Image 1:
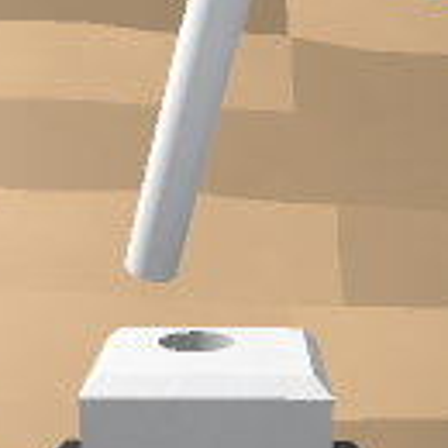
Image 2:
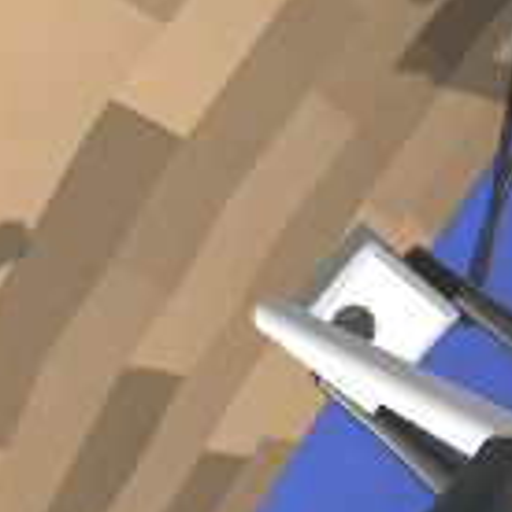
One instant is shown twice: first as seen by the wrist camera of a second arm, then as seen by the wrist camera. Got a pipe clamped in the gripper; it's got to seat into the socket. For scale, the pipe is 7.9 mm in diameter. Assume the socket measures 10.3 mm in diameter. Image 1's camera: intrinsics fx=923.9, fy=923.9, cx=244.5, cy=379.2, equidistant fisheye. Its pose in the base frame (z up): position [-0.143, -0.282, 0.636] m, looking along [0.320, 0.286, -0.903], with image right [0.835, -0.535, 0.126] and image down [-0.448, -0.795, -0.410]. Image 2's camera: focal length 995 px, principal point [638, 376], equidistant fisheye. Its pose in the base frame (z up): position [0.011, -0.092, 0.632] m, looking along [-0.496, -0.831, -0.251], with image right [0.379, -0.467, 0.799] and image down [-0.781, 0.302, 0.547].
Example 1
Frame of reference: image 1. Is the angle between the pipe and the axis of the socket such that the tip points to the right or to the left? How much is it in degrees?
13.2 degrees left

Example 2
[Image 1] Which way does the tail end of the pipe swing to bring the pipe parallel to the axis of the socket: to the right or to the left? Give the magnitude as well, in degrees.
13.2 degrees left

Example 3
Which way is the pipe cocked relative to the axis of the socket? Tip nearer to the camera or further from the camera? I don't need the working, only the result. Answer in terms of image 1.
Further

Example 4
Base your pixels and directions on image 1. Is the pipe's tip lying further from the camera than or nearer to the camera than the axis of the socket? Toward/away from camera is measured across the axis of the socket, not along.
Further

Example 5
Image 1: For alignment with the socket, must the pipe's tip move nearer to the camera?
Yes

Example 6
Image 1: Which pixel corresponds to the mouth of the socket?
[196, 341]

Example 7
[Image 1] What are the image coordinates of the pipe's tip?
[151, 269]

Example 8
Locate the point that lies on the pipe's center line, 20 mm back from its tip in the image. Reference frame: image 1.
[181, 146]

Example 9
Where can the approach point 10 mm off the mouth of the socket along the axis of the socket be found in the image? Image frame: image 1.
[195, 268]

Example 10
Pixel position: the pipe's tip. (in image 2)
[272, 314]

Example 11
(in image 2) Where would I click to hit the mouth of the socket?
[353, 327]

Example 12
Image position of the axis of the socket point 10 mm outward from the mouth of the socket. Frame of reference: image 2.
[357, 340]

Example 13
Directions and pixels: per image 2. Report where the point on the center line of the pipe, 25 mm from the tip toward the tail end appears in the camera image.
[321, 341]

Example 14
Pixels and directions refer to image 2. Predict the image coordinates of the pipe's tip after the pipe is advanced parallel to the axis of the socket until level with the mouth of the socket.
[271, 307]

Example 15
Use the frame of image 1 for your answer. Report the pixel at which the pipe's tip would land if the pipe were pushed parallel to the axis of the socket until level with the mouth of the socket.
[151, 311]
